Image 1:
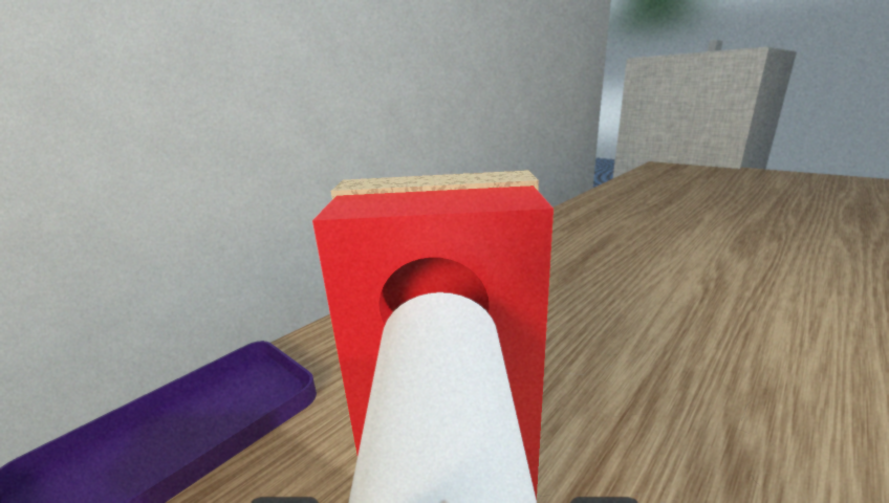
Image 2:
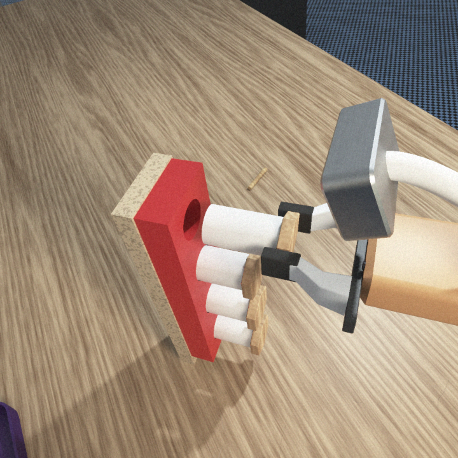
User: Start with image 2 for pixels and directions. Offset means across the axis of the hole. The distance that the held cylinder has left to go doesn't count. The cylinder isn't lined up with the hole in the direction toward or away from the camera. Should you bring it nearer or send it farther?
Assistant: Nearer
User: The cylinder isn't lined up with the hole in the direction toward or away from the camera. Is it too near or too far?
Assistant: Too far
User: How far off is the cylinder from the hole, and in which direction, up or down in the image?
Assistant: 1 mm down
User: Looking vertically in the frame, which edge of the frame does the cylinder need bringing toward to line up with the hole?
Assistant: The top edge
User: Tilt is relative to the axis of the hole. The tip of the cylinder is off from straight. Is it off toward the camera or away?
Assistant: toward
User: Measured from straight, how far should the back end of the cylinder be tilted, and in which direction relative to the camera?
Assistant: 2°, toward the camera
